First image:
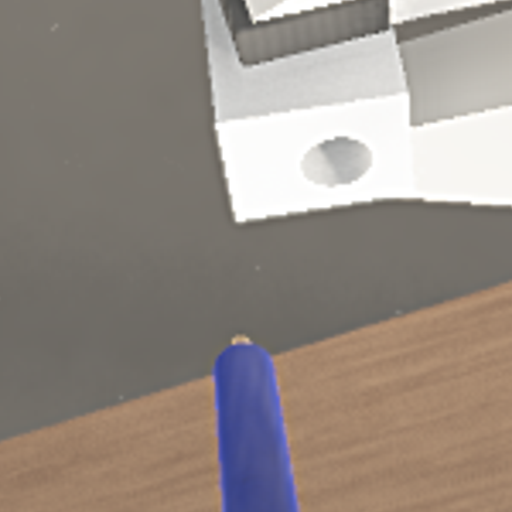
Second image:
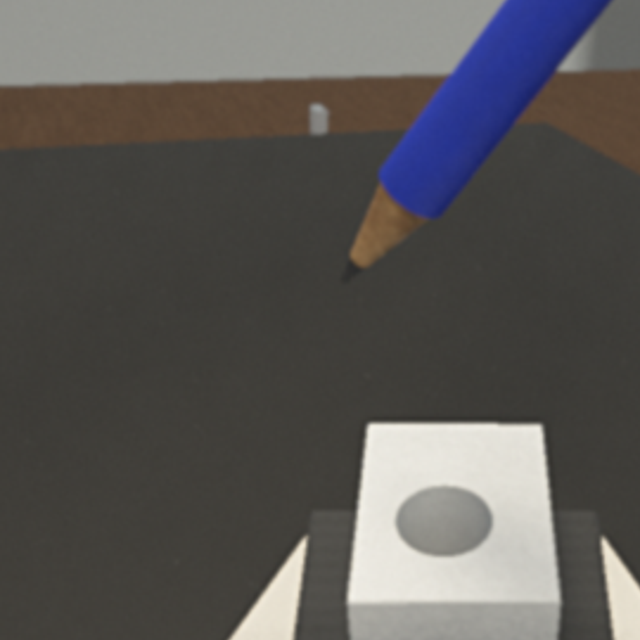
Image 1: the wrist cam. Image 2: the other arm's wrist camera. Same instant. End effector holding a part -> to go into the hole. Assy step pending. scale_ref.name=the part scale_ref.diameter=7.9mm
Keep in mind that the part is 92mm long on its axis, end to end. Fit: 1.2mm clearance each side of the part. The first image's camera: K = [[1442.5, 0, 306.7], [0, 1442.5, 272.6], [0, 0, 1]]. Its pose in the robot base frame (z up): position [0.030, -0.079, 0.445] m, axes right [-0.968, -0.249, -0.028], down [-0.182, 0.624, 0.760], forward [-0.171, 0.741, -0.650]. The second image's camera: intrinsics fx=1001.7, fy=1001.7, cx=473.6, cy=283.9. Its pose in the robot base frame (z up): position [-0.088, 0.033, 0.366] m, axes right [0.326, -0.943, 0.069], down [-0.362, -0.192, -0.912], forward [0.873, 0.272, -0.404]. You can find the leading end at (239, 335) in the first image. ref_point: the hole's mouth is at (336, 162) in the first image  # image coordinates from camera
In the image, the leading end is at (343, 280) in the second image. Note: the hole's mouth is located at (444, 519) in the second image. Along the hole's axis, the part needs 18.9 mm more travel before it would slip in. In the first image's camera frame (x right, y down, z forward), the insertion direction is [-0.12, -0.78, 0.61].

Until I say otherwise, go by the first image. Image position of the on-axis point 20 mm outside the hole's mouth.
(357, 273)

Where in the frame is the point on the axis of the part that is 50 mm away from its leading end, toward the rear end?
(258, 495)

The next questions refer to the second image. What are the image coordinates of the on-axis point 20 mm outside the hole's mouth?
(443, 368)

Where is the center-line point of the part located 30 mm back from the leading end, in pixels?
(505, 68)

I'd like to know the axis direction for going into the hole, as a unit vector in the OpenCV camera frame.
[-0.01, 0.84, 0.54]

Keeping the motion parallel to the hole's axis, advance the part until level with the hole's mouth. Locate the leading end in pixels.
(352, 414)

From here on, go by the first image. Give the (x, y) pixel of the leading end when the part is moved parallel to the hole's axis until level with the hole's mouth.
(227, 231)

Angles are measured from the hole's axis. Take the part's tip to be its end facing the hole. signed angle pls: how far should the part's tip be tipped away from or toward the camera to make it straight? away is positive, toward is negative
-34°

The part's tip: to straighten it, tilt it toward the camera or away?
Toward, by 34°.

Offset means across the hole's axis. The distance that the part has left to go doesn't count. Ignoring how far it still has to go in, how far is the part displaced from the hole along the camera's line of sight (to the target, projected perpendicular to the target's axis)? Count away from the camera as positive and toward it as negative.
+11.4 mm

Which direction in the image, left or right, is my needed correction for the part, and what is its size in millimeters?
Right, 17.0 mm

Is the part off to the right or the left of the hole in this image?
The left
